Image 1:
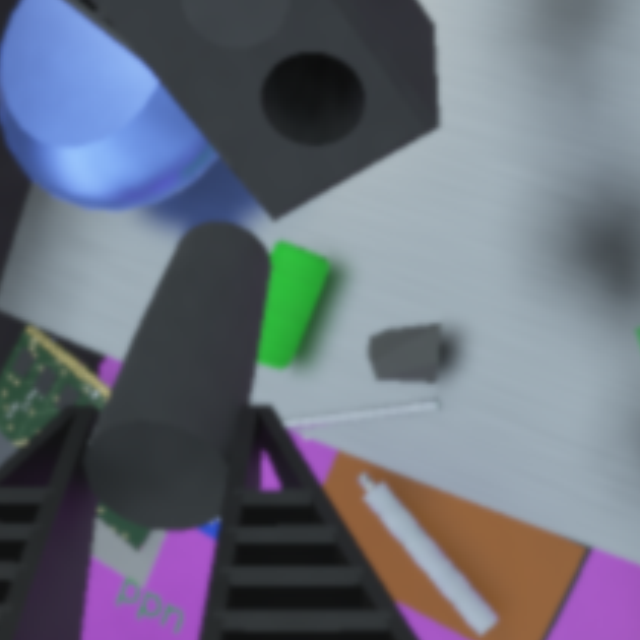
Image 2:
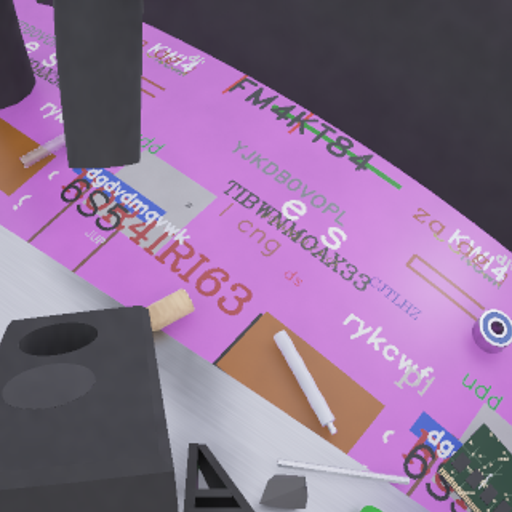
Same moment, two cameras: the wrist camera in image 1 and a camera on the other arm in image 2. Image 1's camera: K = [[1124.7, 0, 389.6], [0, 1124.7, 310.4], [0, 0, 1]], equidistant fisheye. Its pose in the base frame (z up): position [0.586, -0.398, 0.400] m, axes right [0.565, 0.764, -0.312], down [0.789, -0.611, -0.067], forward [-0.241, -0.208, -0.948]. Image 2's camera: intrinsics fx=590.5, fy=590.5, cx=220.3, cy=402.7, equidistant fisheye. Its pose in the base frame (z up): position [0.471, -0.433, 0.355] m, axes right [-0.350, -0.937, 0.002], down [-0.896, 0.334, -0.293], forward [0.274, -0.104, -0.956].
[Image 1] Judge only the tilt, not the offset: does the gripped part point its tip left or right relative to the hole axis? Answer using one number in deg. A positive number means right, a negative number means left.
2

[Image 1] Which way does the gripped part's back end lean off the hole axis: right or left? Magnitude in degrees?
left, 2°

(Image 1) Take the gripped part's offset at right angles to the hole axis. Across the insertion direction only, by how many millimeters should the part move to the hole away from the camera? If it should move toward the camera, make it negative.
-9.4 mm

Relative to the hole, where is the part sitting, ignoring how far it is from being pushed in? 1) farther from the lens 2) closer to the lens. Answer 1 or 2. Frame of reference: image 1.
1

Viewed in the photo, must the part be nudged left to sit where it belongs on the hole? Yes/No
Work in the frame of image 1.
No
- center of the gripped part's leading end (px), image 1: (222, 263)
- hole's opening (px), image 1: (312, 99)
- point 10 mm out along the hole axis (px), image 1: (307, 131)
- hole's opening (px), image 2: (58, 338)
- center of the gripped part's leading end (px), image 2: (104, 163)
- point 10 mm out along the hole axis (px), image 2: (49, 286)
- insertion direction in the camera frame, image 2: [0.04, 0.86, 0.50]
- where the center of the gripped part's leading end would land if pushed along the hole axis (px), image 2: (120, 328)
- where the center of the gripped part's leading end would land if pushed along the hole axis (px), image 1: (252, 147)

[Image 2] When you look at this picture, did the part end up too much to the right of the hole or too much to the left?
right

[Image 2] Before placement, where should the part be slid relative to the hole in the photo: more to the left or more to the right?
It should be slid more to the left.

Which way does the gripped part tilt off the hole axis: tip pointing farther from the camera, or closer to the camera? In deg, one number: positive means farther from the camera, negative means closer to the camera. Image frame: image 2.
1
